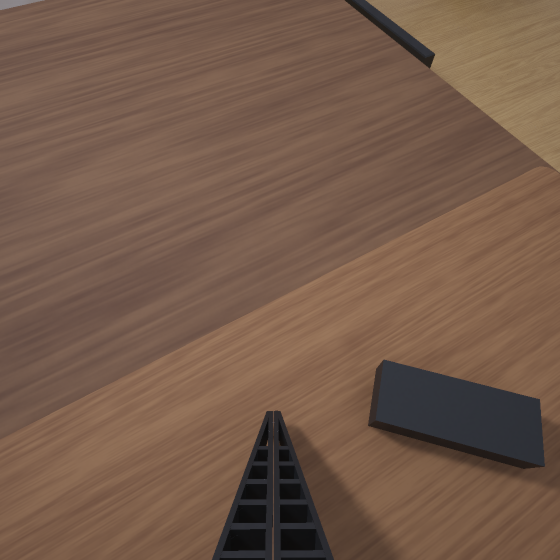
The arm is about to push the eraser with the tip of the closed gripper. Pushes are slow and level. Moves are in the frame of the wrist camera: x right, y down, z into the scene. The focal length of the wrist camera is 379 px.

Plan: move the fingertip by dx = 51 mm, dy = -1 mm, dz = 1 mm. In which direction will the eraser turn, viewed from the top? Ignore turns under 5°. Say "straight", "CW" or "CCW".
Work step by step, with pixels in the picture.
The push goes from (273, 419) to (406, 415).
In the picture, it goes mostly right.
The center of mass is at (452, 412).
The push's line passes through the center of mass.
Pushing right, through the center of mass, slides it with almost no turn.
Answer: straight

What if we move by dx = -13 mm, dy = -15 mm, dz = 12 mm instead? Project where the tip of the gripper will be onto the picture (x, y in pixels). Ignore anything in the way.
(243, 373)
